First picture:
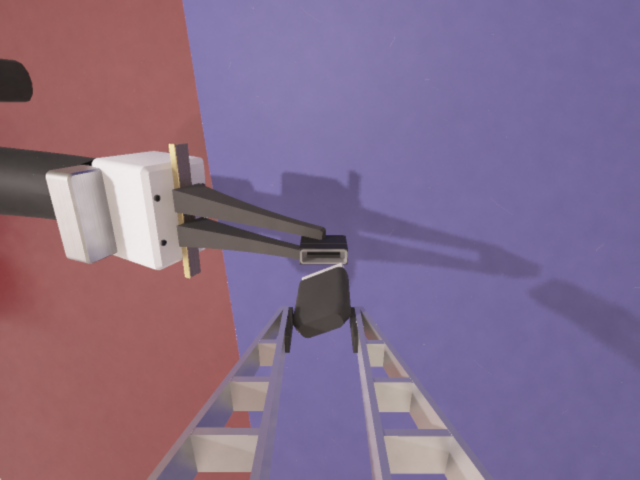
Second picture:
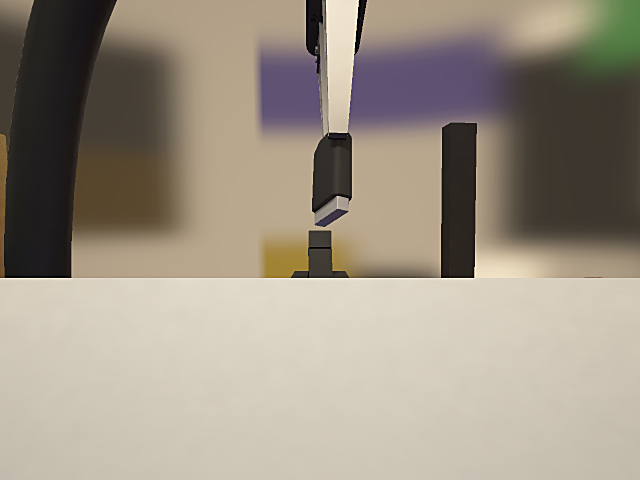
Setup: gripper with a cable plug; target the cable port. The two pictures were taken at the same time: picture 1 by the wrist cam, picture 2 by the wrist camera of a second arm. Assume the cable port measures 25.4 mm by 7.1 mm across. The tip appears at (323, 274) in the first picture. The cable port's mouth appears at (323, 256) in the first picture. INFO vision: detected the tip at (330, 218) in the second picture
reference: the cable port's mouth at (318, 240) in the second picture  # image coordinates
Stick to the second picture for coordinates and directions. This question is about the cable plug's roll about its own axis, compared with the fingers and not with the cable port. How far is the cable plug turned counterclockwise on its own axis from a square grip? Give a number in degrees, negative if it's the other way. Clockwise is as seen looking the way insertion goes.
24
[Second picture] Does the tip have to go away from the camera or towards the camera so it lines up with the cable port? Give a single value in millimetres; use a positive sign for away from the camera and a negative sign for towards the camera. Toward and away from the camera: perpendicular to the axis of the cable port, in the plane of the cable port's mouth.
-0.5
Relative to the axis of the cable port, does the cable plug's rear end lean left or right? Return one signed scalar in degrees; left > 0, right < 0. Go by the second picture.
-3
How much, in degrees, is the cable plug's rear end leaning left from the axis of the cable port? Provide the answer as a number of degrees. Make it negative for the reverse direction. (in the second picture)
-3
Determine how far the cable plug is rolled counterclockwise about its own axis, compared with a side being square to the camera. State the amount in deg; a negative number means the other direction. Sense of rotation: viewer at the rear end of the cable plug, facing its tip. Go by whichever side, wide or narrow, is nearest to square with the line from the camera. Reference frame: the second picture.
28
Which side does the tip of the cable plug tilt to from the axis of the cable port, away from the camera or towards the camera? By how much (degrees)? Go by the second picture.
2° away
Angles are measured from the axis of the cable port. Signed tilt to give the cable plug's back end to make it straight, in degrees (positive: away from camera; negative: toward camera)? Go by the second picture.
+2°
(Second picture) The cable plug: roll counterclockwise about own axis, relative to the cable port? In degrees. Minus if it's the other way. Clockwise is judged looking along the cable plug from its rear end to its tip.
24
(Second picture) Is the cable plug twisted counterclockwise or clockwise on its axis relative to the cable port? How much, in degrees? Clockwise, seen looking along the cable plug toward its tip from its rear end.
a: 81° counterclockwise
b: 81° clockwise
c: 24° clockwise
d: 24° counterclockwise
d
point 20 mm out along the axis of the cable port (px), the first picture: (323, 272)
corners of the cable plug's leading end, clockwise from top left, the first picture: (301, 277), (342, 262), (346, 271), (306, 286)
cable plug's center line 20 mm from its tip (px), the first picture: (322, 294)
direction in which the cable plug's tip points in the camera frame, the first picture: [0.04, -0.40, 0.92]
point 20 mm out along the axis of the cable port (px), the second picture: (318, 202)
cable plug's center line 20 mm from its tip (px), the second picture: (331, 181)
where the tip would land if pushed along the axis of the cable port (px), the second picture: (331, 241)
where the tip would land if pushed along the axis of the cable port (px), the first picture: (323, 266)
